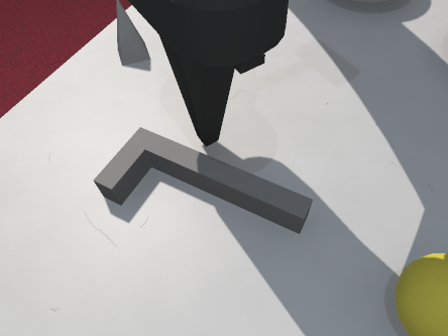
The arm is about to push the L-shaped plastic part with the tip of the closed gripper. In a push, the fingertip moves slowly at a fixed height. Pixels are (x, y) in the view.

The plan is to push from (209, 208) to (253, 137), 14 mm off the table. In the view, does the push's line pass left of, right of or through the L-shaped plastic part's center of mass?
Right of it

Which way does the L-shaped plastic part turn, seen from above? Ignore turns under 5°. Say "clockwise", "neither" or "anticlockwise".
anticlockwise
